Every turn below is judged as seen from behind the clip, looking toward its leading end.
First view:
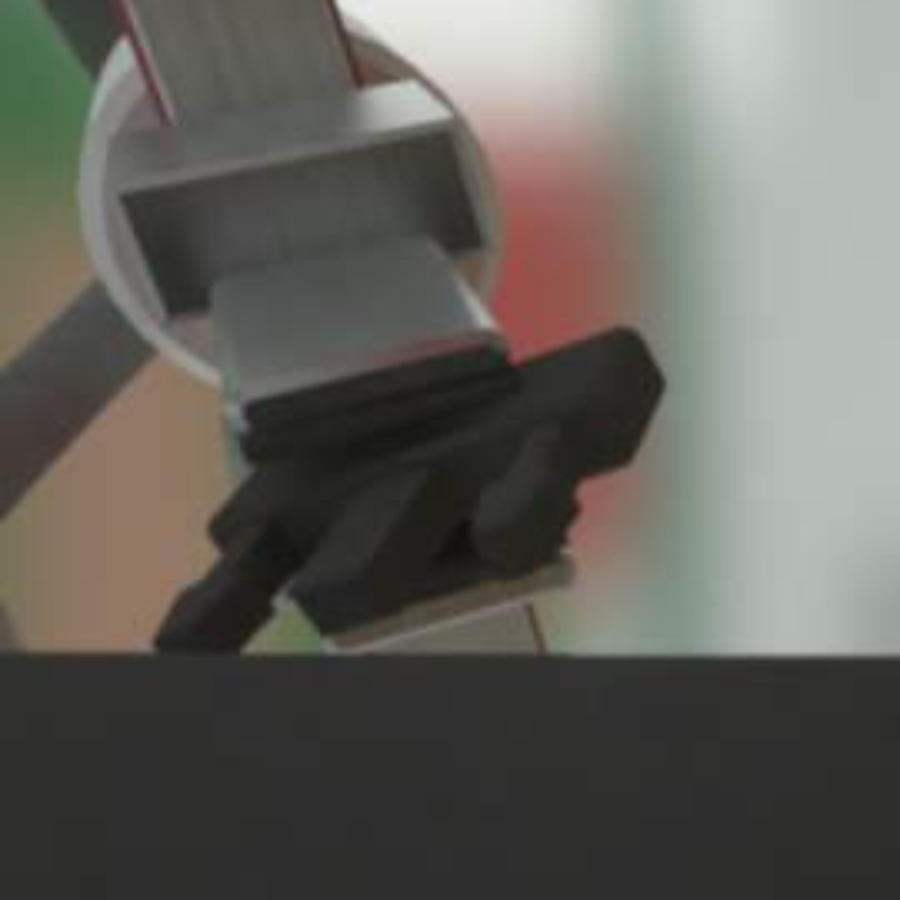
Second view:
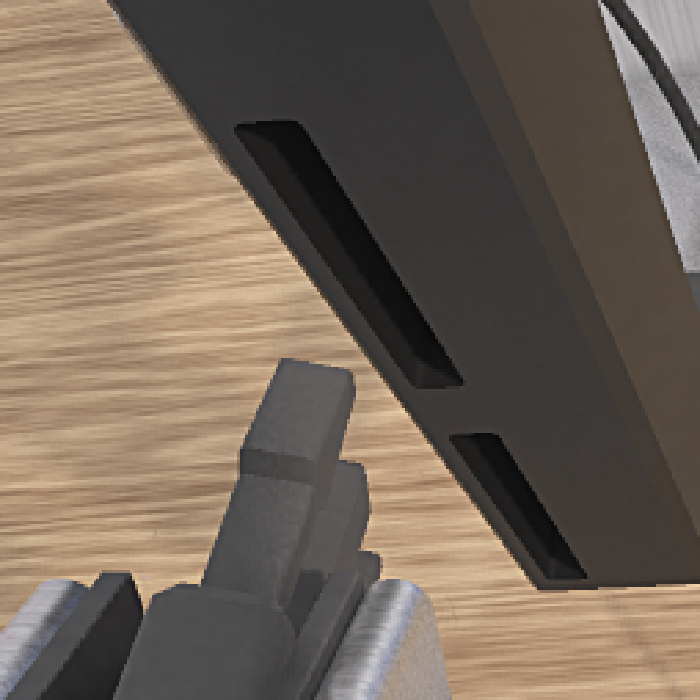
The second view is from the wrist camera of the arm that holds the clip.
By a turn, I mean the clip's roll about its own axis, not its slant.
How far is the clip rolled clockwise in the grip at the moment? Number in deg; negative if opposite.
+12.8
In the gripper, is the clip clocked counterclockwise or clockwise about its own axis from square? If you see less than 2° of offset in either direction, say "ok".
Clockwise
